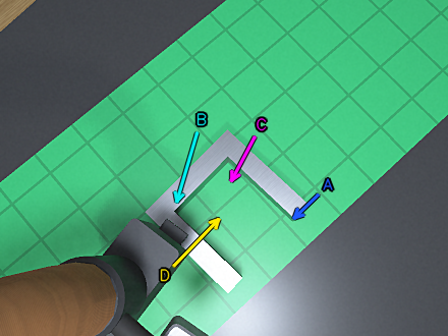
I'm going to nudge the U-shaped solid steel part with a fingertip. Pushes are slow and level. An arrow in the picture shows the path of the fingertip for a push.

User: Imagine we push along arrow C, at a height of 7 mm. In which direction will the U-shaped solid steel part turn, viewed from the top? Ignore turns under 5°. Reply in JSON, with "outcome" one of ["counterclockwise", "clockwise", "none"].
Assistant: {"outcome": "none"}

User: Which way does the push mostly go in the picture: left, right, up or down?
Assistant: down

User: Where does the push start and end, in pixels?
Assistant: From (254, 137) to (231, 180)
